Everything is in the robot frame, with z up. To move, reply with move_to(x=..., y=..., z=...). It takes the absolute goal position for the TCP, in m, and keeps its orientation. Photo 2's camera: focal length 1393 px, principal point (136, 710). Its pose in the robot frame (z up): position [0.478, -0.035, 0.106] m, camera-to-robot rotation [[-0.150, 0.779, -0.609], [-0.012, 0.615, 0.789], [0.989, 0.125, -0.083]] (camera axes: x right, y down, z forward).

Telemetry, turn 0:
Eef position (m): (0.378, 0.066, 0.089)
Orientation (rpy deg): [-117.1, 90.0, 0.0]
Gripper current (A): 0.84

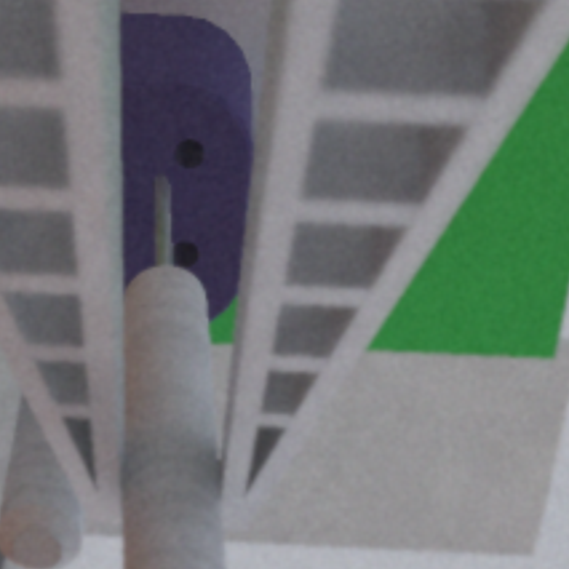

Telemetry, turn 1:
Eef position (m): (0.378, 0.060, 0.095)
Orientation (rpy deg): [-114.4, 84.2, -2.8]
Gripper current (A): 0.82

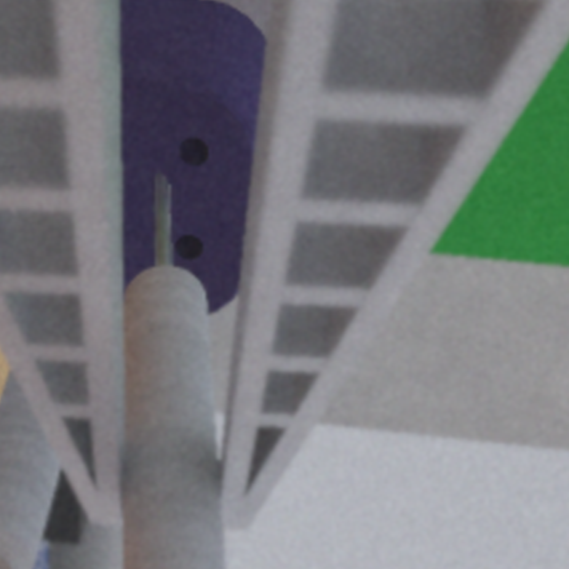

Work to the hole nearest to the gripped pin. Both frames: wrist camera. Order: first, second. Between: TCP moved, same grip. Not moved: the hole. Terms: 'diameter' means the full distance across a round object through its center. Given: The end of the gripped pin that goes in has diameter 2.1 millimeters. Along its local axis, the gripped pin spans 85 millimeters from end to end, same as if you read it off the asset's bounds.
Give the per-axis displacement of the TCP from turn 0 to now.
(0.000, -0.006, 0.006)
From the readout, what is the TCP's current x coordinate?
0.378
